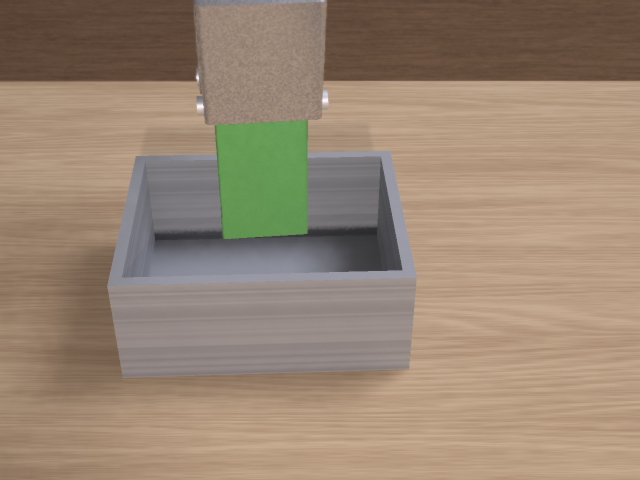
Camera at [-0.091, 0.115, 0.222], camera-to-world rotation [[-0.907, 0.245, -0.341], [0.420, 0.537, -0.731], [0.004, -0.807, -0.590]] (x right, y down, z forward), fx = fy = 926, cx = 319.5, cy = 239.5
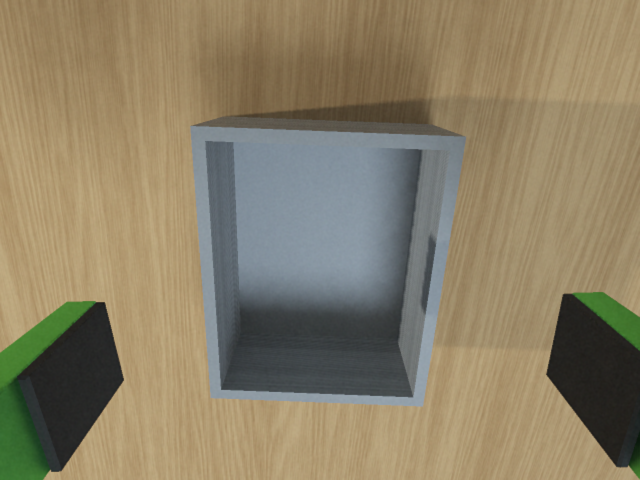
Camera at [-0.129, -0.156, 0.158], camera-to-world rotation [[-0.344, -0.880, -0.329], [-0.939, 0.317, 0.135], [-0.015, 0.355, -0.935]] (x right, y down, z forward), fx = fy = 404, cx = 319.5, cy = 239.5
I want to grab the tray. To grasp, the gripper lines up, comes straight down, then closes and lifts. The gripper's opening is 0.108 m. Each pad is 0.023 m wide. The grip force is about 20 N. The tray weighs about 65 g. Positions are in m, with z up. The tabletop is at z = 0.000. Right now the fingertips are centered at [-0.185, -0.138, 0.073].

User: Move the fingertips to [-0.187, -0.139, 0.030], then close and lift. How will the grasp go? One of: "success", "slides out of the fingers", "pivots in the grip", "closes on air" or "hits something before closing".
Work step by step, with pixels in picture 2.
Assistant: Open fingertips: [183, 274] and [493, 268]
Their height above the table: 0.030 m
Way in: clear.
The fingers overlap it by 0.010 m from their tips.
Width at the pads: 0.078 m
Once gripped, the pads press on it head-on.
Weight: about 65 g
Center of mass: [322, 254], 0.001 m horizontally from the middle of where it's gripped
The pads can hold that.
Answer: success

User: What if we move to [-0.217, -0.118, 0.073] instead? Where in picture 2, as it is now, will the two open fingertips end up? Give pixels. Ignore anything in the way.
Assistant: [115, 452] and [500, 449]

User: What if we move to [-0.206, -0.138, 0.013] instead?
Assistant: [214, 297] and [482, 292]

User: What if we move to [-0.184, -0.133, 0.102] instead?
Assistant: [20, 436] and [610, 430]

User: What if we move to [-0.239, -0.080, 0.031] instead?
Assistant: [110, 426] and [373, 423]
